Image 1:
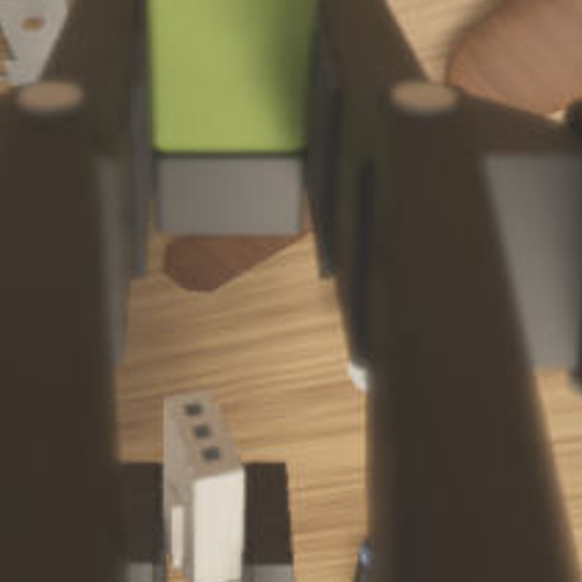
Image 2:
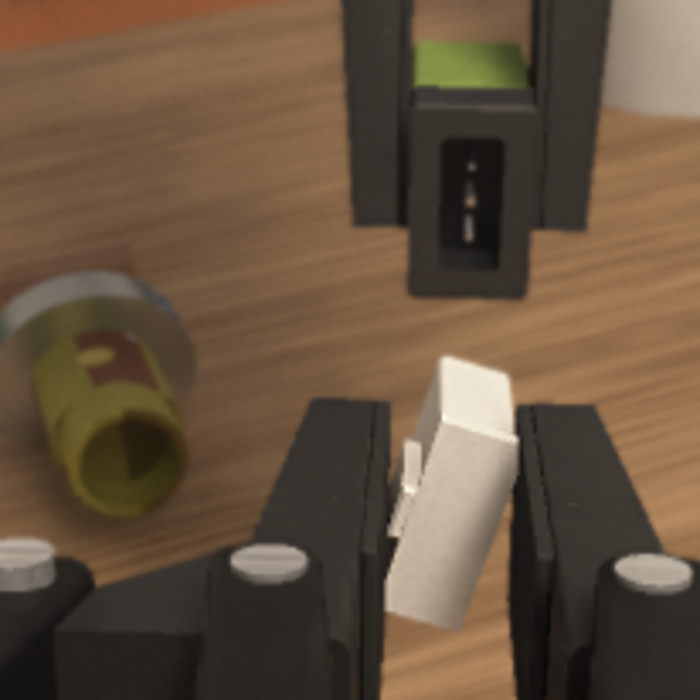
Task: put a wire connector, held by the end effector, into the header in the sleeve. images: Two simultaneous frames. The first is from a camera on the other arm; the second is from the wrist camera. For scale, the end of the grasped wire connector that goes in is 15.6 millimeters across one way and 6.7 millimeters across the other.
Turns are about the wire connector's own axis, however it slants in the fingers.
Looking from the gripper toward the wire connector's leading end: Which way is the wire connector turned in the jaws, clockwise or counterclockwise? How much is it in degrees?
Clockwise, 17 degrees
